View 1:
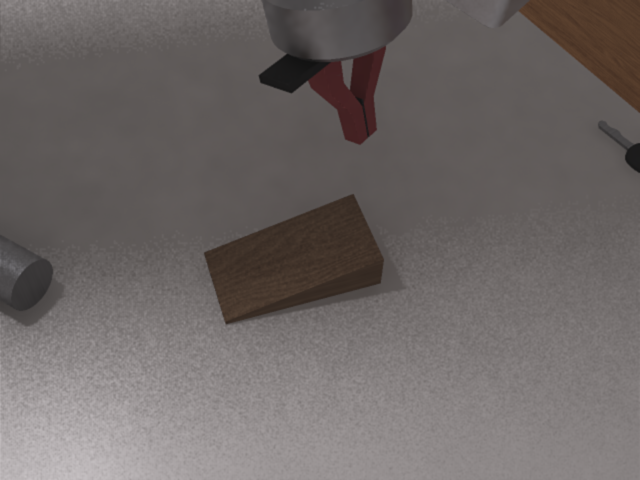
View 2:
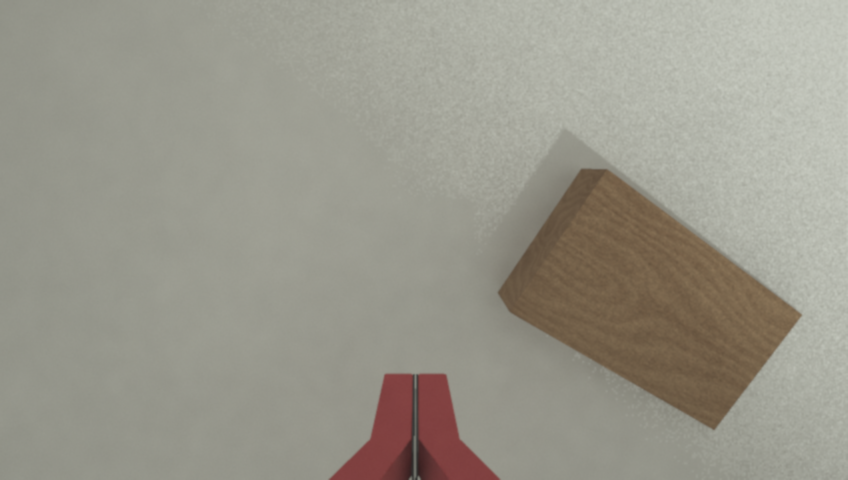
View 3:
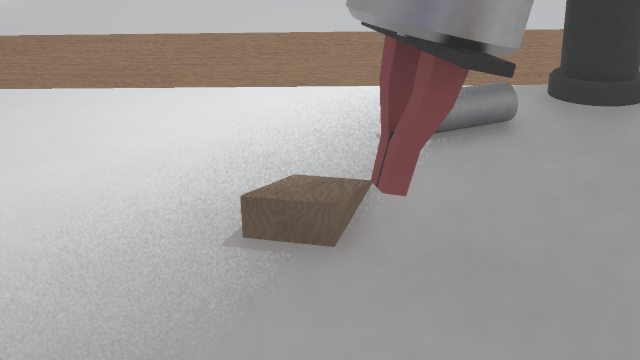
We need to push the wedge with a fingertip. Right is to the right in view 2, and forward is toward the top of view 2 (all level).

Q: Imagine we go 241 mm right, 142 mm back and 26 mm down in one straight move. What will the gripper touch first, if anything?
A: The solid steel rod
